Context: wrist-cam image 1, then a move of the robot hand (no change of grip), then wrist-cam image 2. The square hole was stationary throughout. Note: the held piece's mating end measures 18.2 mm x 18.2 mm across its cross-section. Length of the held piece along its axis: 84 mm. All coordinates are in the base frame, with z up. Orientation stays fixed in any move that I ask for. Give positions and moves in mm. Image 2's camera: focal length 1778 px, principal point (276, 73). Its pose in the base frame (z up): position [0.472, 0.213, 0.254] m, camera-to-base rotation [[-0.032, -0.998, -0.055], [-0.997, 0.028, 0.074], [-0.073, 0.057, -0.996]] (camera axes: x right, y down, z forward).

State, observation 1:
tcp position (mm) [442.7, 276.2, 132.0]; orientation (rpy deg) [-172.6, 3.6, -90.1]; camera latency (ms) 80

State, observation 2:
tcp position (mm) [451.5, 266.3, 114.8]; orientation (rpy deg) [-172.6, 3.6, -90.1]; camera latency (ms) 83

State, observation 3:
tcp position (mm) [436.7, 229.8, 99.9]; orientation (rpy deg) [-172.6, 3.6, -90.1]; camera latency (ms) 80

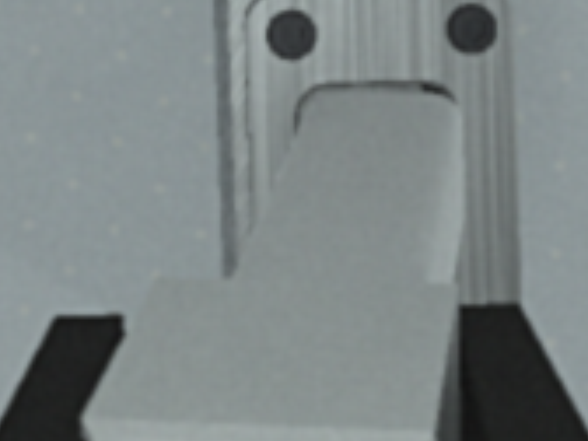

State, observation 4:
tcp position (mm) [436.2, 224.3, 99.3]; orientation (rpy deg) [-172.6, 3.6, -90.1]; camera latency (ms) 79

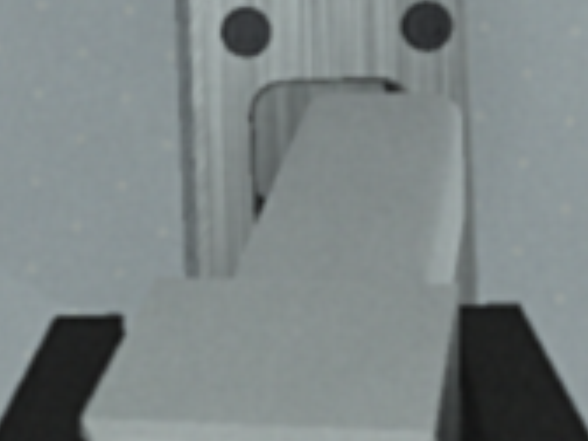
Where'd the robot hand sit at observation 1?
[442.7, 276.2, 132.0]
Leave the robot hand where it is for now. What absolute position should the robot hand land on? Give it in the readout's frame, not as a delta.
[436.2, 224.3, 99.3]
